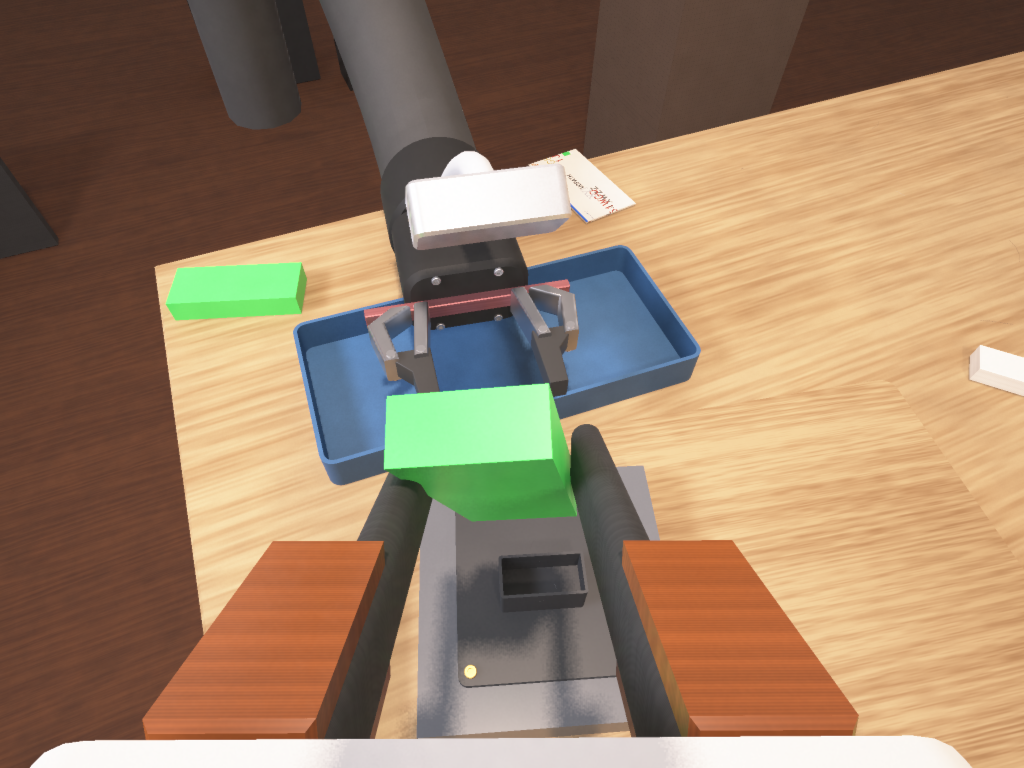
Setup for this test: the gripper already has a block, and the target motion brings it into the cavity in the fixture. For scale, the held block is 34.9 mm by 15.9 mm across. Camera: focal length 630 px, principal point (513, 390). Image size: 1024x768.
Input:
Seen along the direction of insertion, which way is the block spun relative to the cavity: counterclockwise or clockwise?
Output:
It's spun clockwise.
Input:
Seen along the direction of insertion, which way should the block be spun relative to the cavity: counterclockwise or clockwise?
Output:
It should be spun counterclockwise.
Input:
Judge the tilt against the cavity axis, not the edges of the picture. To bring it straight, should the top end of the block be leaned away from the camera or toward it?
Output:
Lean it 19 degrees away from the camera.
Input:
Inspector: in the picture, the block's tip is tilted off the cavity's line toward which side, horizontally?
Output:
Right
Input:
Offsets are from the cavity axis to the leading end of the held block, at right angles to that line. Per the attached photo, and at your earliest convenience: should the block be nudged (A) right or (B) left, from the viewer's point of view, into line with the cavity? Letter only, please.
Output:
A
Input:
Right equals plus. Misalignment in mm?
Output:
-10.3 mm
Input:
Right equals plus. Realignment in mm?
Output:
10.3 mm
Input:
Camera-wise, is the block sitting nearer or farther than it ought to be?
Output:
nearer
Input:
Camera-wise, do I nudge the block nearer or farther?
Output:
farther
